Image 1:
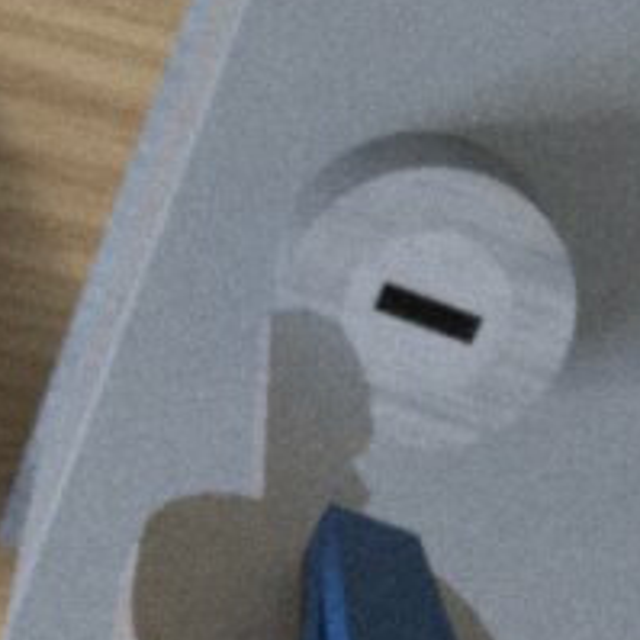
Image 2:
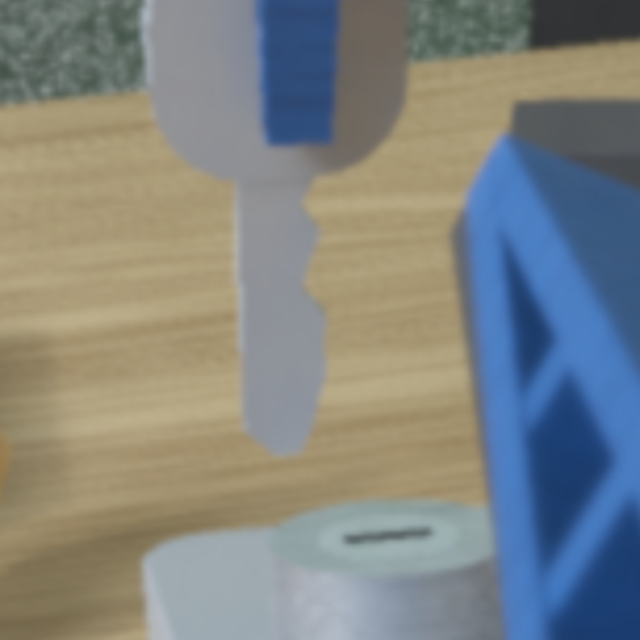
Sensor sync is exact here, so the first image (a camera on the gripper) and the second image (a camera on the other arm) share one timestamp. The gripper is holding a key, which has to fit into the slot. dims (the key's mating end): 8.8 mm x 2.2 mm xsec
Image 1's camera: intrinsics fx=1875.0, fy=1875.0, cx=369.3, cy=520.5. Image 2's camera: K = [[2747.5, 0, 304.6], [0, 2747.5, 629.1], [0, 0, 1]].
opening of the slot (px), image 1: [428, 313]
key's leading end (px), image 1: [316, 325]
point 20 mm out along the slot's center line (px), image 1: [455, 402]
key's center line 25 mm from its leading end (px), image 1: [316, 500]
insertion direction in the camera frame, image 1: [-0.07, -0.44, 0.89]
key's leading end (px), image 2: [286, 450]
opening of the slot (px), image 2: [388, 536]
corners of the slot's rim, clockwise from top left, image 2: [342, 536], [429, 528], [435, 536], [346, 544]
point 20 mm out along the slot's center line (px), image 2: [381, 351]
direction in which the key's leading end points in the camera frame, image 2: [0.02, 0.87, 0.48]
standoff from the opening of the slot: 10.7 mm
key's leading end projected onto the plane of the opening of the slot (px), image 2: [291, 548]
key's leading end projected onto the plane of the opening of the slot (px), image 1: [310, 281]
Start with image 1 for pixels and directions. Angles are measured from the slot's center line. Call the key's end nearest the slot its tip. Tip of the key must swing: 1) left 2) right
1
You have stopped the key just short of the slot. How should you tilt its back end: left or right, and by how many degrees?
Right, 5°
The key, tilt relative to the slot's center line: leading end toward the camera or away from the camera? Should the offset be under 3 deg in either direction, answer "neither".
toward
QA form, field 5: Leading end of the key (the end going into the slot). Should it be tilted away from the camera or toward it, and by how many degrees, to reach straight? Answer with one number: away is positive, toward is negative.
8°
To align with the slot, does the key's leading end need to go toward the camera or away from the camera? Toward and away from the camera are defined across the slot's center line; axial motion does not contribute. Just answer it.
away
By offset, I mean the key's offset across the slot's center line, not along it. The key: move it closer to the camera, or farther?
Farther
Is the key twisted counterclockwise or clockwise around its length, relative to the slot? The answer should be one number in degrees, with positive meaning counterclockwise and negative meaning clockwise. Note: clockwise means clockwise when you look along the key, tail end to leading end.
-2
